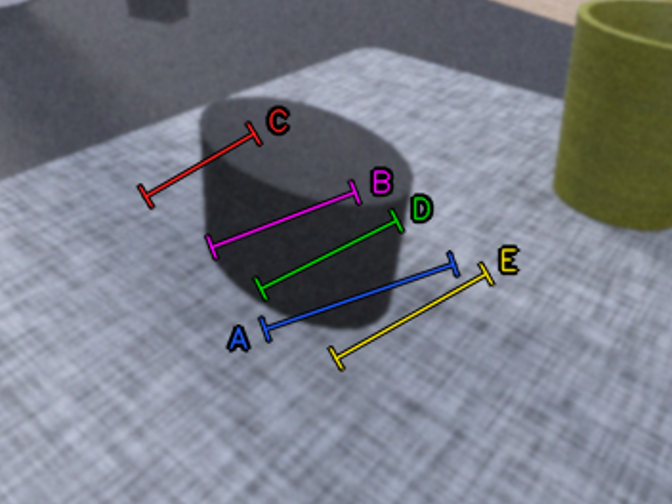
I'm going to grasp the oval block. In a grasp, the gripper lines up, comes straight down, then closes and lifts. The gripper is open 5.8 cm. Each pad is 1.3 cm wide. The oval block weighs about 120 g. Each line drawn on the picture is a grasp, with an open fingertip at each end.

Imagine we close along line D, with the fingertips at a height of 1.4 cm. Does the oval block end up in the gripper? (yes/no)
yes
